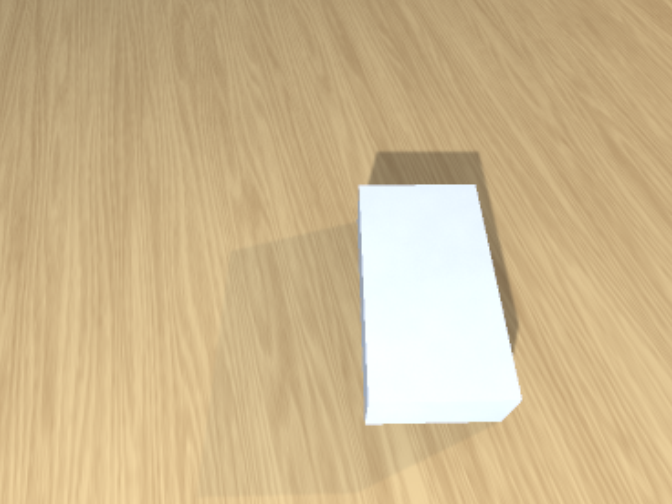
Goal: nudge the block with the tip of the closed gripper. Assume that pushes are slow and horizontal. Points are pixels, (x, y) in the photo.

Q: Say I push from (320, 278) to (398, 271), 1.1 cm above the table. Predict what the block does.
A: It slides, and turns clockwise by about 15° (seen from above).
